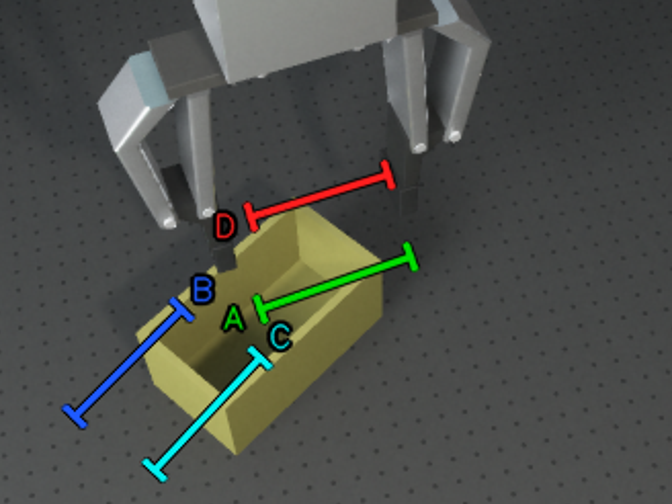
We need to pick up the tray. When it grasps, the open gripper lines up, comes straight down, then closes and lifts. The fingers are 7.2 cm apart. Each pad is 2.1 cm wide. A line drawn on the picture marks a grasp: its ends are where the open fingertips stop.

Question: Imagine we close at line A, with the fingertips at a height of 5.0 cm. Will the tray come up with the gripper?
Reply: No
